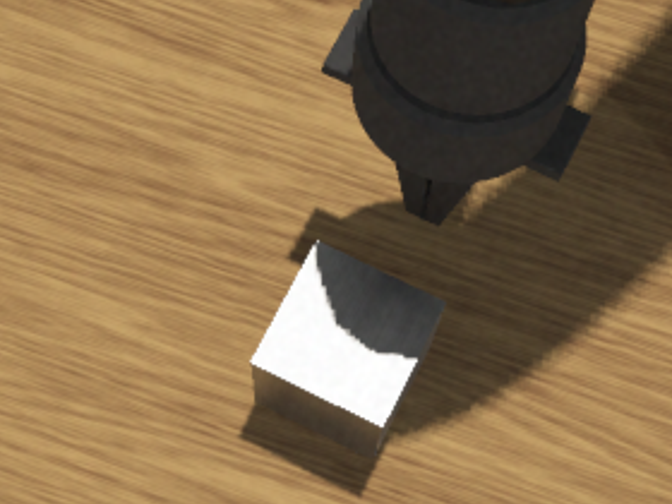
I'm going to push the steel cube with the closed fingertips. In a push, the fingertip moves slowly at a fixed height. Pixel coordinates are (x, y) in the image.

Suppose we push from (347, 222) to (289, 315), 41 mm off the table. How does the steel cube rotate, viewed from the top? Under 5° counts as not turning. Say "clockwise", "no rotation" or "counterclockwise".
counterclockwise
